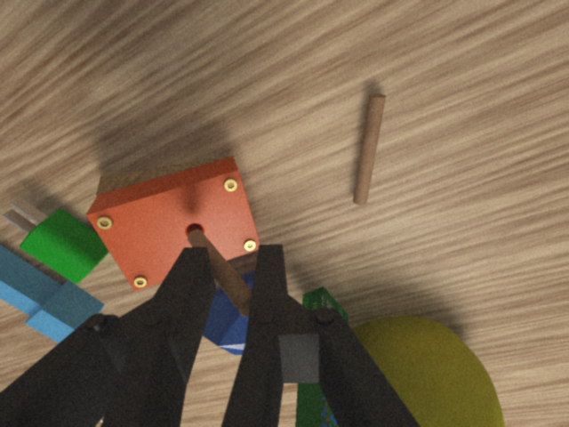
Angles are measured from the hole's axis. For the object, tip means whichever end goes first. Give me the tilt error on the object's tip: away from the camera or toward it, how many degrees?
Away from the camera, 4.0°
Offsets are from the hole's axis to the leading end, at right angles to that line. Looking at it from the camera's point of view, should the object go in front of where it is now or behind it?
behind
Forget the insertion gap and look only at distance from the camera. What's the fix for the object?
Move it away from the camera.
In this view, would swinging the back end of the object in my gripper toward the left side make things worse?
No
